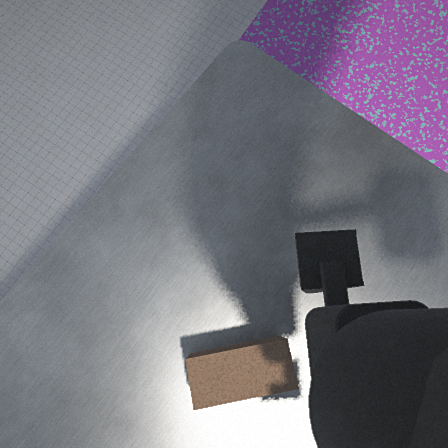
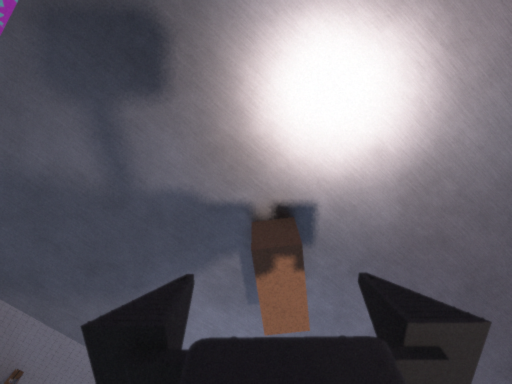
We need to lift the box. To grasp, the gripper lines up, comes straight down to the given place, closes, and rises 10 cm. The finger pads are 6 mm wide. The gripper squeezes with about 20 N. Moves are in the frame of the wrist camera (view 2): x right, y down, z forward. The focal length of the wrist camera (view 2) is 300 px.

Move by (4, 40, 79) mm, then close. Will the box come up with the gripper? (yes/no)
yes
